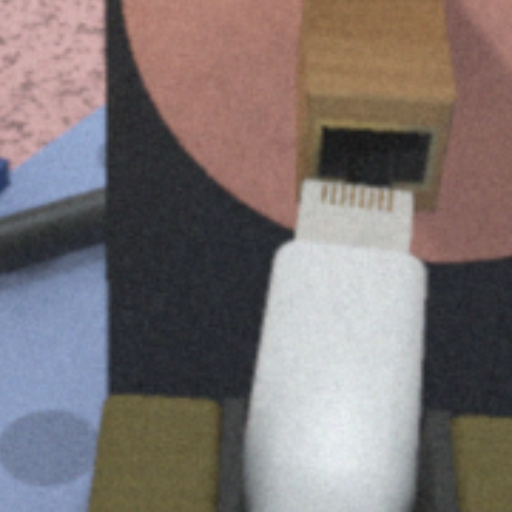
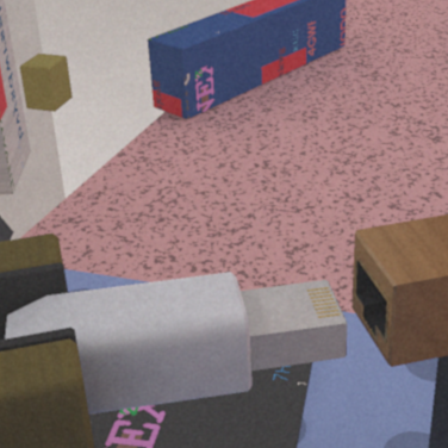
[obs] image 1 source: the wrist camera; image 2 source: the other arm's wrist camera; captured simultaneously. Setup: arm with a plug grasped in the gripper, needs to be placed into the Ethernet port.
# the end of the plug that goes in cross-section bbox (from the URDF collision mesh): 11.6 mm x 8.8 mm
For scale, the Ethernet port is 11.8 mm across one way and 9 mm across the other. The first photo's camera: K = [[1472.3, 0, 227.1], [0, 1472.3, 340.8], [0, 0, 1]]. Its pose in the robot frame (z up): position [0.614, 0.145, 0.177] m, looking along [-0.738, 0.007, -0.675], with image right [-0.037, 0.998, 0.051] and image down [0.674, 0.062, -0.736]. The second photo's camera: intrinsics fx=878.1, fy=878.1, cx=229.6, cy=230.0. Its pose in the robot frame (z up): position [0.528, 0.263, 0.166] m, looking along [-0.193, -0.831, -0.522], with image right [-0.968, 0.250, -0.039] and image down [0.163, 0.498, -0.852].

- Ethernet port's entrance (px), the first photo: (373, 154)
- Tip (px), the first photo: (355, 209)
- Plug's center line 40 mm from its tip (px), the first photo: (325, 484)
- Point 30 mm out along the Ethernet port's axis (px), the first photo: (385, 341)
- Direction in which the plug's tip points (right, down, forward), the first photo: [0.13, -0.67, 0.73]
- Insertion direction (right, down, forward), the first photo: [0.04, -0.67, 0.74]
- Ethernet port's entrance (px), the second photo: (370, 297)
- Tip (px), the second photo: (337, 317)
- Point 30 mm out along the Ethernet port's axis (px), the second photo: (179, 334)
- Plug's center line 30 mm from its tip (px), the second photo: (146, 343)
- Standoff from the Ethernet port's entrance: 4.8 mm
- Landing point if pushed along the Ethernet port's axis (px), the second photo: (365, 311)
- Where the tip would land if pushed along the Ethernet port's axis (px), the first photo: (354, 183)

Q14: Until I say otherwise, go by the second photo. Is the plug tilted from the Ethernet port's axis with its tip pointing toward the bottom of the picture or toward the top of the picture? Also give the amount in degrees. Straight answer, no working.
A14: Down, 3.0°

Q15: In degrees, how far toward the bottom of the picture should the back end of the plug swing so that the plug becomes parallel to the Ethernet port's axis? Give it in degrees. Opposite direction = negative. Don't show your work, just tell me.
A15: 3.0

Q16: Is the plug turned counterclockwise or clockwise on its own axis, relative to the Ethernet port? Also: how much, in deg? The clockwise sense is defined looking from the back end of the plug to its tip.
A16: 0.0°

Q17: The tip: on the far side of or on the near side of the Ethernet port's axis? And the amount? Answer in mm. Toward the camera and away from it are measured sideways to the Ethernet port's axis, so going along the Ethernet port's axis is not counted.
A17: Far side, 3.8 mm

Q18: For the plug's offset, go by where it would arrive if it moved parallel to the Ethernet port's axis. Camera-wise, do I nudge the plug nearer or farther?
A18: nearer

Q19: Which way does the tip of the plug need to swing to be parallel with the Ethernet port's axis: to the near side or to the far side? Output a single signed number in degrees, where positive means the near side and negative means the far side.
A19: -4.4

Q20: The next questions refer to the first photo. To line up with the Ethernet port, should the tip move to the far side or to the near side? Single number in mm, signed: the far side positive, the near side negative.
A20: -3.6

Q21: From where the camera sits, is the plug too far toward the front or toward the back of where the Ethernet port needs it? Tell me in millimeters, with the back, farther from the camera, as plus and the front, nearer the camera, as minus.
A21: +3.6 mm
